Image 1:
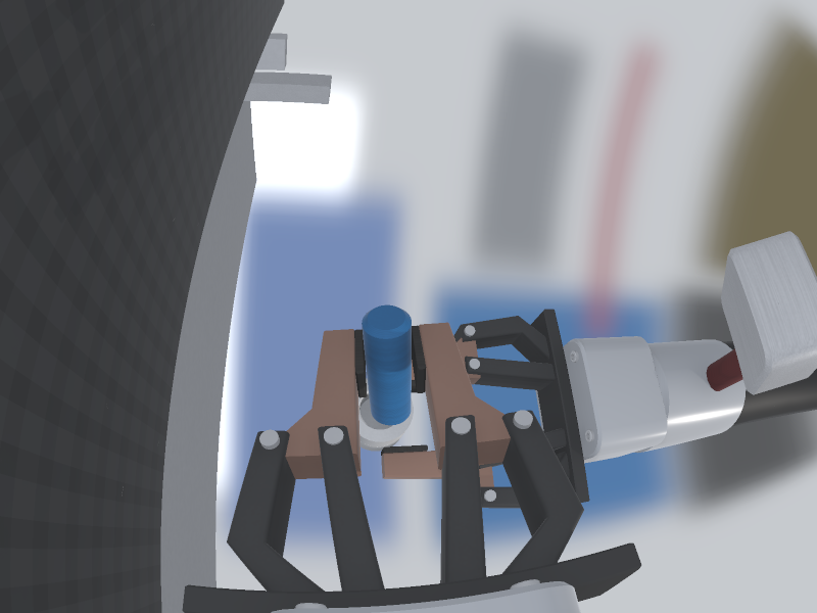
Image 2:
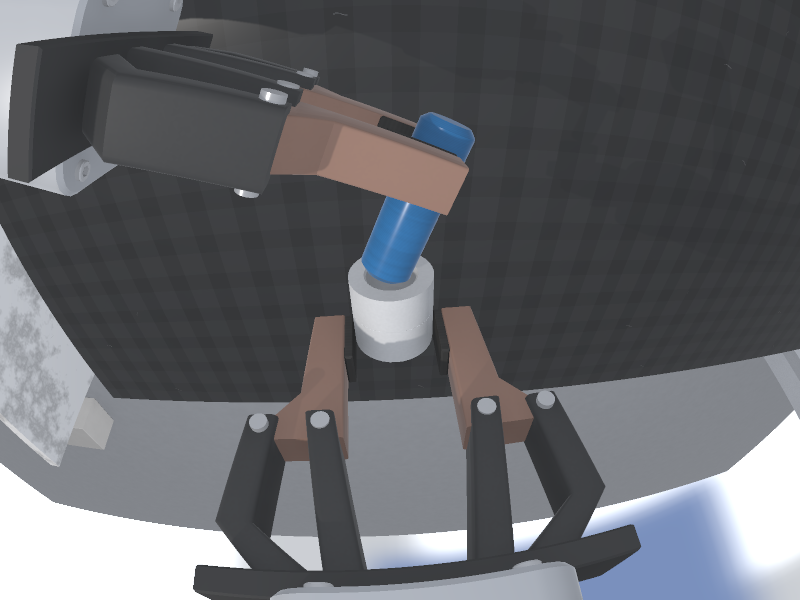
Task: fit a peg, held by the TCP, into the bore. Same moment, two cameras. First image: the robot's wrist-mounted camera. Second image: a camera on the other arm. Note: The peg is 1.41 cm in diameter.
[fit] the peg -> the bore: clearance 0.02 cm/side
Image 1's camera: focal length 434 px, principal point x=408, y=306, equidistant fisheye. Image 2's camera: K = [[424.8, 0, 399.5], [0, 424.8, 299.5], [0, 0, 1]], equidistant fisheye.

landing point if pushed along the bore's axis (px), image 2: x=384, y=281
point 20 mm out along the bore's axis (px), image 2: x=387, y=210

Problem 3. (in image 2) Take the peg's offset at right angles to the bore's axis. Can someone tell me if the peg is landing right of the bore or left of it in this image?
It's landing left of it.

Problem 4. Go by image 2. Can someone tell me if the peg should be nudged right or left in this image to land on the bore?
It should be nudged right.
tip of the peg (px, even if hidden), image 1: x=391, y=411
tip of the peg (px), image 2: x=383, y=272
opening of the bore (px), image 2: x=390, y=273
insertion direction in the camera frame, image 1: [-0.14, 0.45, 0.88]
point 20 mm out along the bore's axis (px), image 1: x=384, y=393
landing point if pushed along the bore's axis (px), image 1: x=390, y=413
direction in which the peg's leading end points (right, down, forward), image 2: [-0.37, 0.79, 0.49]
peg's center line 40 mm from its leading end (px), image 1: x=386, y=327

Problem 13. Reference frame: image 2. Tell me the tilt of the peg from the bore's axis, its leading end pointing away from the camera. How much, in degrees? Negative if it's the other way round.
-7

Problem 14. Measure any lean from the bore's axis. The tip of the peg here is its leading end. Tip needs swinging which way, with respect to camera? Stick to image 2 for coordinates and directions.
Away from the camera.
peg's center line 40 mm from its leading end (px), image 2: x=444, y=135
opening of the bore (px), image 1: x=379, y=408

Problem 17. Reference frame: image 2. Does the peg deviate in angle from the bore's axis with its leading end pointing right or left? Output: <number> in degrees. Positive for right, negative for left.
-24

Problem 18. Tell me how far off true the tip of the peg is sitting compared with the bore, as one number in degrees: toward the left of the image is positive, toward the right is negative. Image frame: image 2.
24°

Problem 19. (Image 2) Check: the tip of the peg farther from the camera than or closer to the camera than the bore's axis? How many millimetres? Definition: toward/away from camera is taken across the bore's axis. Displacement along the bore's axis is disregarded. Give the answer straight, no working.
closer, 4 mm

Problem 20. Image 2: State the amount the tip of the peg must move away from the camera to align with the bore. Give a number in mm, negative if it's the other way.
4

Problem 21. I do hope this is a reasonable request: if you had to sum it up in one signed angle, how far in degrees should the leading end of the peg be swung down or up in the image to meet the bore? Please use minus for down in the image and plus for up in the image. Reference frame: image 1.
+23°

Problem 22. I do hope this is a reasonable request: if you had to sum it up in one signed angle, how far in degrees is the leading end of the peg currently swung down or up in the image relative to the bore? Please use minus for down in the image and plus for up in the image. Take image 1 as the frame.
-23°
